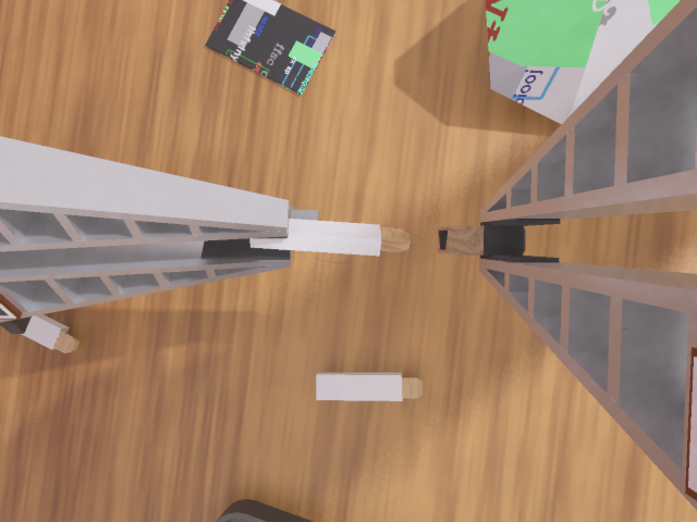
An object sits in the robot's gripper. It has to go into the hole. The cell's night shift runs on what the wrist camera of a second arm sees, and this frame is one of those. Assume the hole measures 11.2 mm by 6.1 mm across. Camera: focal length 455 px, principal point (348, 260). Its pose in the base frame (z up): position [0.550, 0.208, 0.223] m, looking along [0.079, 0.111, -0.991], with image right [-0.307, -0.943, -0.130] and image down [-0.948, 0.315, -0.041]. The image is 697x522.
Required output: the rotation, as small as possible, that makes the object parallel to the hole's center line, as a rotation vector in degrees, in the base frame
[2, -1, 4]
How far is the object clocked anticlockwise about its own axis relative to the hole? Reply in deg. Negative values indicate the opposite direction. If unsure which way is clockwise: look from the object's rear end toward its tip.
-24.2
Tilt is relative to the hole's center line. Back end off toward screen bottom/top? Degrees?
Toward screen top, 3.5°
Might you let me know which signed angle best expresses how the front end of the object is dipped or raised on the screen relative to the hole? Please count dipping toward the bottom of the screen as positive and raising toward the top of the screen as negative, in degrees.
+3.5°
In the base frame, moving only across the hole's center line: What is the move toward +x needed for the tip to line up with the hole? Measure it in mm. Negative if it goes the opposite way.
0
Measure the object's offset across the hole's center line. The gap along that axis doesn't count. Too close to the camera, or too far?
Too far.
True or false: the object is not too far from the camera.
False
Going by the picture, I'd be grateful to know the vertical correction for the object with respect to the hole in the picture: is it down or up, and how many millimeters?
Up, 1 mm
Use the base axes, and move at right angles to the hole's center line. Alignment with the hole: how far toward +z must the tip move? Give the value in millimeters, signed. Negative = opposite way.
+6
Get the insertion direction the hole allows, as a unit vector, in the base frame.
[-0.31, -0.93, -0.18]
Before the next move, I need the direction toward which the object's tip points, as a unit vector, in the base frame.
[-0.37, -0.92, -0.14]
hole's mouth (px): (442, 240)
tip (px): (408, 241)
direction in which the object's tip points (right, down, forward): [1.00, 0.07, 0.01]
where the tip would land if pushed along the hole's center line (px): (438, 242)
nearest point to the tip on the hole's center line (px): (412, 239)
